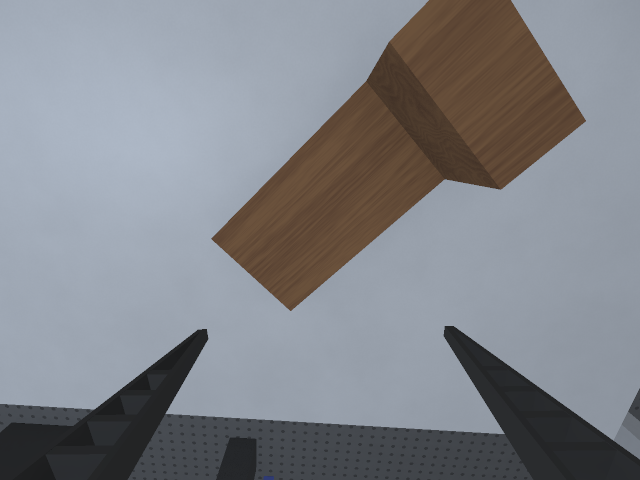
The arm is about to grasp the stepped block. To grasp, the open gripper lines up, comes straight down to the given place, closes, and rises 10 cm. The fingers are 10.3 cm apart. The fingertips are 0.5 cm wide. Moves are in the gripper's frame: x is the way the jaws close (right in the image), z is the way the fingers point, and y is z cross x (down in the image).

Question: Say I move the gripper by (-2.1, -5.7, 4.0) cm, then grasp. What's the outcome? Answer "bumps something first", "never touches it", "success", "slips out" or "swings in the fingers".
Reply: bumps something first

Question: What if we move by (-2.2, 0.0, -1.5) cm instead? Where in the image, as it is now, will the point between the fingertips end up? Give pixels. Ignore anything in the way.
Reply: (267, 356)

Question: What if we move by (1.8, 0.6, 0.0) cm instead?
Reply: (366, 343)
